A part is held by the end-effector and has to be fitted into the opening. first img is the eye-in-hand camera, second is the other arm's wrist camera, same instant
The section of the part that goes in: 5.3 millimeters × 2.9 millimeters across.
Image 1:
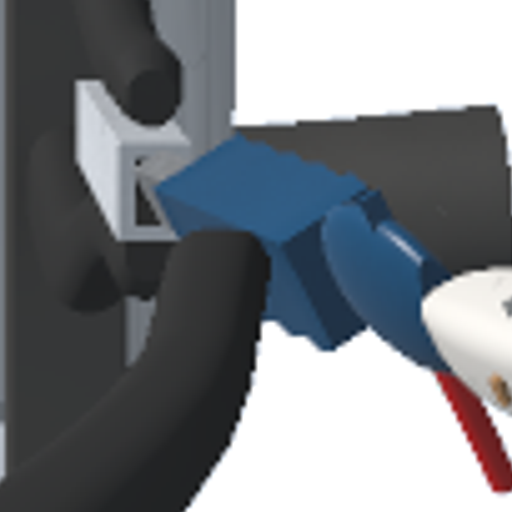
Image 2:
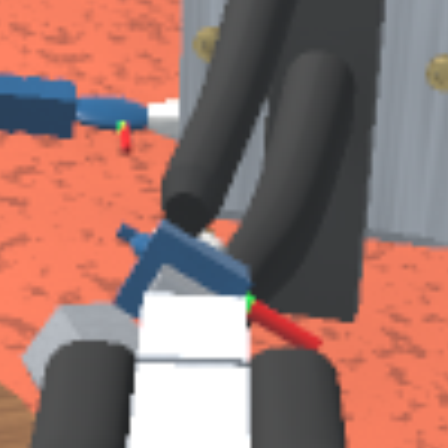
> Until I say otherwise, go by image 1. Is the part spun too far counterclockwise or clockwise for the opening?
Counterclockwise

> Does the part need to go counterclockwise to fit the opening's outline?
No

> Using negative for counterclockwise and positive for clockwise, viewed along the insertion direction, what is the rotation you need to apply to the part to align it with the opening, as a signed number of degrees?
+29°

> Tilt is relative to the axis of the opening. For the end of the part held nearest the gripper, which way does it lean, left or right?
right

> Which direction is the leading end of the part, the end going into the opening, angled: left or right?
left

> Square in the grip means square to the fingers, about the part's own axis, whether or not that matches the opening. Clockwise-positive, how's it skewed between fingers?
-29°

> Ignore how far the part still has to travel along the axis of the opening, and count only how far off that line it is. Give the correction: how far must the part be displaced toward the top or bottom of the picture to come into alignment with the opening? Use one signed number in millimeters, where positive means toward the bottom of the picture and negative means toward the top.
+1 mm
